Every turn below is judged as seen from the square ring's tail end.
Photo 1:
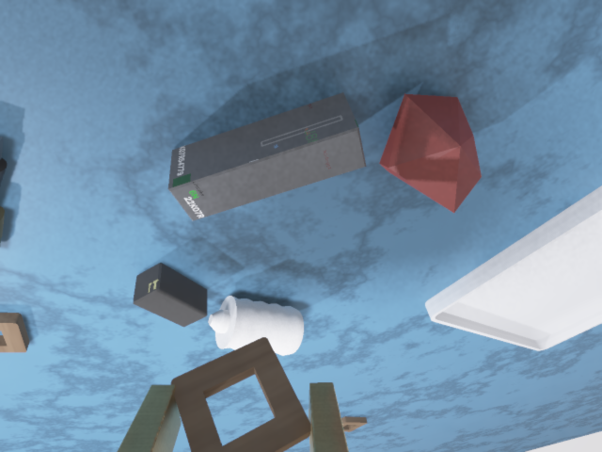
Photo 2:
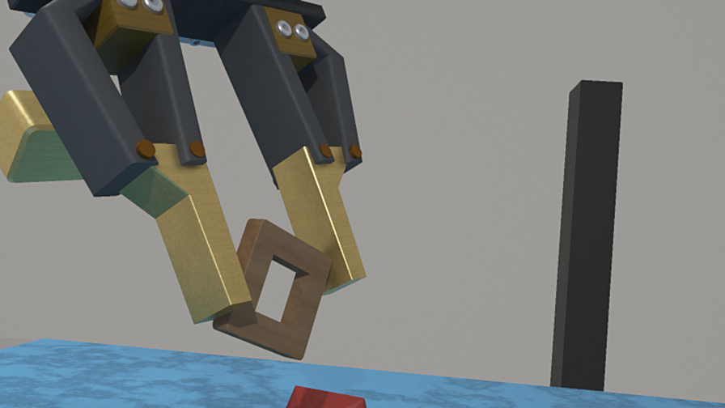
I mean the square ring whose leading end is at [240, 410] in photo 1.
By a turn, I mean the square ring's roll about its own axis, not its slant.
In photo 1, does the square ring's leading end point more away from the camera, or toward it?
away
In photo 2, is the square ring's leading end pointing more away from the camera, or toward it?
toward
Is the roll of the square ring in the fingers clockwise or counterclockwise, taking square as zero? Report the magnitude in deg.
counterclockwise, 27 degrees
